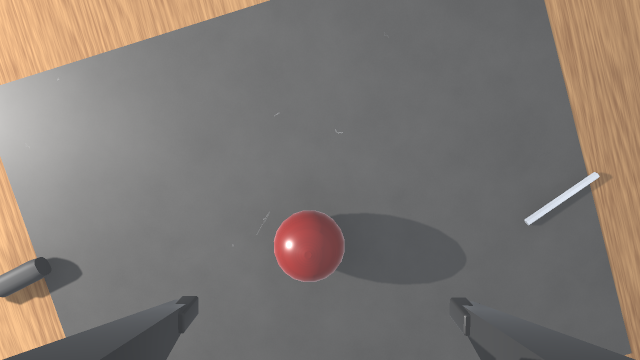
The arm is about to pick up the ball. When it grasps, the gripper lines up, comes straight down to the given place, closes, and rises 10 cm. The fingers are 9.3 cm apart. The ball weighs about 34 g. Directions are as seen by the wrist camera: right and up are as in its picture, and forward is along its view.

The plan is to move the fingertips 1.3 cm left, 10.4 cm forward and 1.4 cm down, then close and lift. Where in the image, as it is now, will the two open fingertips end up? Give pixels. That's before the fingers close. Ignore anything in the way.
(228, 275) and (374, 276)

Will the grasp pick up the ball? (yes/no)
no

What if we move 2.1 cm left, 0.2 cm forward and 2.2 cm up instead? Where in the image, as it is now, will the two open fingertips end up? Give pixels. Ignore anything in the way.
(146, 243) and (392, 245)

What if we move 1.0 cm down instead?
(198, 332) and (449, 334)

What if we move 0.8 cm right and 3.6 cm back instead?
(188, 344) and (519, 347)

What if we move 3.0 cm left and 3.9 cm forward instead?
(161, 279) and (358, 280)

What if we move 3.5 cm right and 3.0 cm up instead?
(292, 224) and (543, 225)

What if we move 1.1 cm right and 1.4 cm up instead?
(227, 266) and (477, 268)

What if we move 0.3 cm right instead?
(208, 305) and (458, 306)
